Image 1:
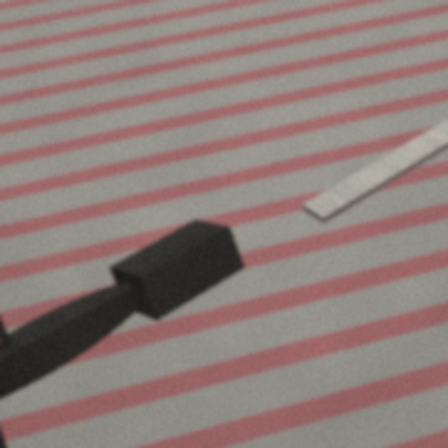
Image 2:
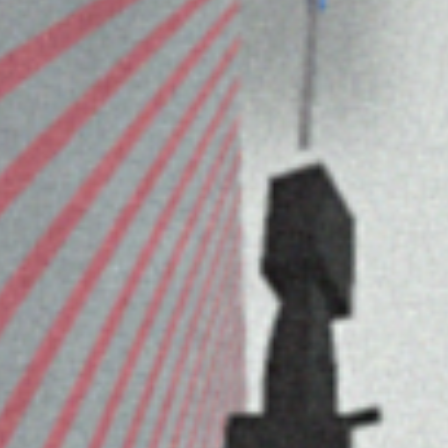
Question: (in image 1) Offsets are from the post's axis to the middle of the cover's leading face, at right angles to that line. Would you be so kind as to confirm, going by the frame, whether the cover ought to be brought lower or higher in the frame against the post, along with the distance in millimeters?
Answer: Lower, 4.2 mm
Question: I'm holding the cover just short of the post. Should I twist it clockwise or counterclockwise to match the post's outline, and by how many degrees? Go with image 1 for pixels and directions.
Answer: Clockwise, 23 degrees.
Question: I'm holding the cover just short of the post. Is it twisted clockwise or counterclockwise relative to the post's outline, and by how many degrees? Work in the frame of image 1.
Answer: Counterclockwise, 23 degrees.
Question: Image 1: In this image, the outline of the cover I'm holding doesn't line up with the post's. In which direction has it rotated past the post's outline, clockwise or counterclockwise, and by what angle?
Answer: Counterclockwise, 23°.
